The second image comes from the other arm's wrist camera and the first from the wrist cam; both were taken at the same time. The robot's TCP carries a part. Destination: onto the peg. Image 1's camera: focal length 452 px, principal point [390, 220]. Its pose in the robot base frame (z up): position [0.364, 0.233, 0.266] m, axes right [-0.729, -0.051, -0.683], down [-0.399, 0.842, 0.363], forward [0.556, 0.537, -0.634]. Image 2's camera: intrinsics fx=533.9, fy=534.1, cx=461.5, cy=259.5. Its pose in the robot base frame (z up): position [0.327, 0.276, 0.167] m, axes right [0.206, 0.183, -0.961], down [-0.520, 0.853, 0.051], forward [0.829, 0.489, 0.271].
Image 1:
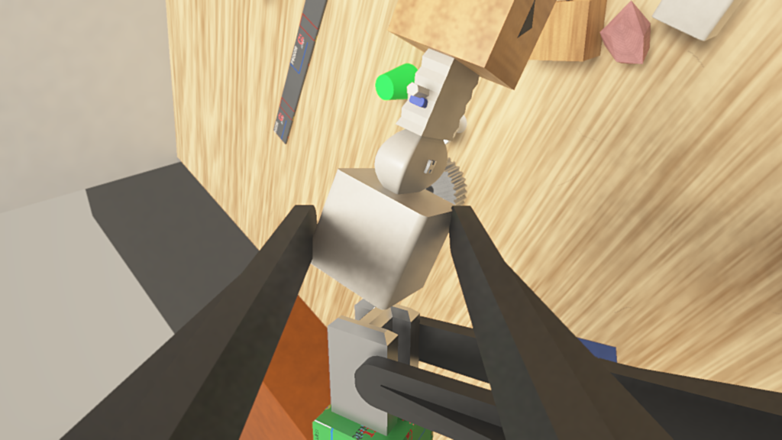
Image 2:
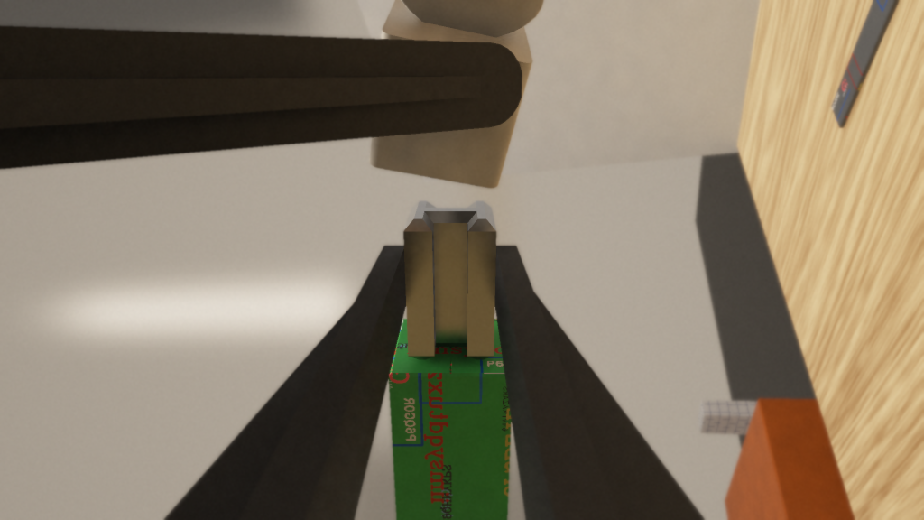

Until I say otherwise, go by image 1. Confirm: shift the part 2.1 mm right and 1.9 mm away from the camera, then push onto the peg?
No. Swing the part's back end 22 degrees left, pivoting on its leading end. Then make that move, and slide it straight on.
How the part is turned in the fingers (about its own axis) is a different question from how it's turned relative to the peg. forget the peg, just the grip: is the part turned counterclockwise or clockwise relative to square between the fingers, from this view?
clockwise
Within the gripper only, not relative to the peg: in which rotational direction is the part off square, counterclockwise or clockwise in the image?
Clockwise
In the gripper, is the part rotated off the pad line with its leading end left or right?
Left
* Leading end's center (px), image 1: [366, 273]
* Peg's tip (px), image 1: [374, 312]
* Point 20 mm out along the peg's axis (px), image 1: [374, 245]
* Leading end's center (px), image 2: [437, 148]
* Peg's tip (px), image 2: [450, 209]
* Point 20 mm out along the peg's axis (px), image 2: [450, 112]
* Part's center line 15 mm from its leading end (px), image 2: [450, 77]
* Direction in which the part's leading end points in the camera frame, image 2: [-0.19, 0.76, 0.62]
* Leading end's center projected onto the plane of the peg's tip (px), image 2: [438, 208]
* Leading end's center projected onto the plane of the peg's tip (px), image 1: [367, 316]
